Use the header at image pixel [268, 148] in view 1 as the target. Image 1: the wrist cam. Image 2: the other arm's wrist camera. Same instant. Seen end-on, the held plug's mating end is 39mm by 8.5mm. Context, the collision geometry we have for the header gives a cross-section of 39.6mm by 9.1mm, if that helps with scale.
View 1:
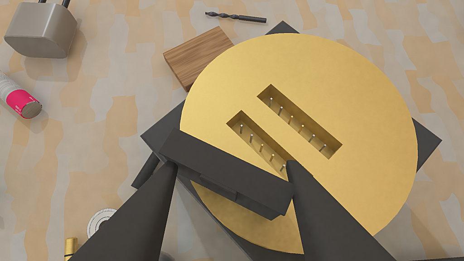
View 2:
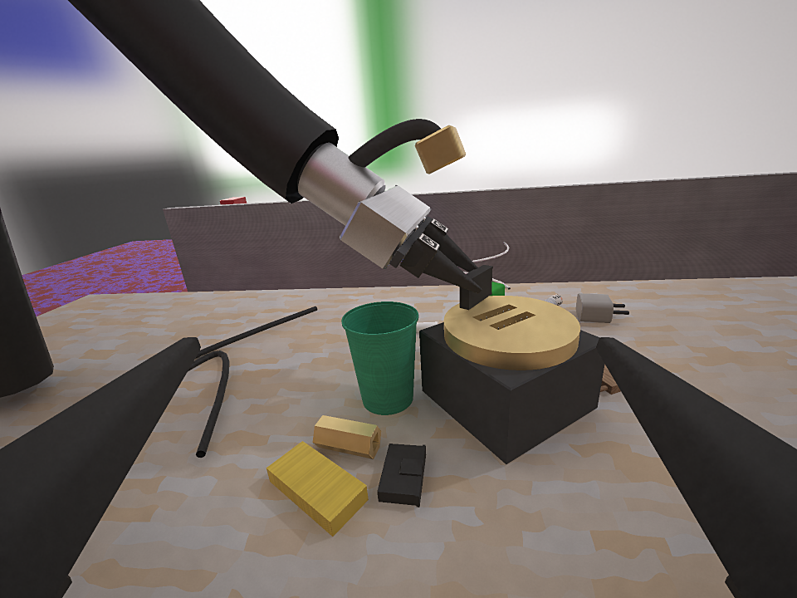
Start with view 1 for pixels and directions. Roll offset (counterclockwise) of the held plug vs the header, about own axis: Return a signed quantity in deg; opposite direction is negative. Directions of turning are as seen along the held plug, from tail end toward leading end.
19
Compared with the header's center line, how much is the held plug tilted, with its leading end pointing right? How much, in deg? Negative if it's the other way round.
0
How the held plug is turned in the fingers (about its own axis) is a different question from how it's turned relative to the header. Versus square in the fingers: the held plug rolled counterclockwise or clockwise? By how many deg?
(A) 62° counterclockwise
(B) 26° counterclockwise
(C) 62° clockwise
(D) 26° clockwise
D
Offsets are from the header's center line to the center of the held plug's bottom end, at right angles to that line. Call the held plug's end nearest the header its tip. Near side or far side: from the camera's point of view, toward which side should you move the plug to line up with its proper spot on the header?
Far side
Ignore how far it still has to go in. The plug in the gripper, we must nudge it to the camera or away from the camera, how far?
Away from the camera, 18.6 mm.
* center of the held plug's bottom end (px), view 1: (227, 185)
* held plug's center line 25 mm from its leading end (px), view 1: (226, 169)
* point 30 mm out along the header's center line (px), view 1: (279, 117)
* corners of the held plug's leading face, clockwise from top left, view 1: (187, 153), (280, 199), (271, 220), (176, 173)
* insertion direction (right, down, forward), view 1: [0.00, 0.38, 0.93]
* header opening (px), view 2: (495, 312)
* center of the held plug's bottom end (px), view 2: (476, 301)
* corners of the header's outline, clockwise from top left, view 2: (472, 317), (509, 304), (517, 307), (480, 321)
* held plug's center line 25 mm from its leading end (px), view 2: (476, 272)
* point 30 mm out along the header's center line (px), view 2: (496, 276)
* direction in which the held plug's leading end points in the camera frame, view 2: [0.07, 0.92, 0.38]
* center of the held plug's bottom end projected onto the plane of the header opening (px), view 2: (476, 303)
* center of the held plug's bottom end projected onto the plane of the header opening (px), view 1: (227, 187)
